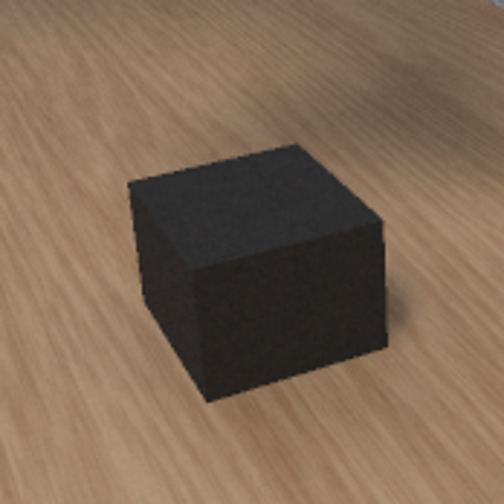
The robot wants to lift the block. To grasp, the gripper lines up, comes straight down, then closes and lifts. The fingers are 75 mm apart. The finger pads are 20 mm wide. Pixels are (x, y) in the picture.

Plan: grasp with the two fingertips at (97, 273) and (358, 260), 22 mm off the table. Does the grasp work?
No.
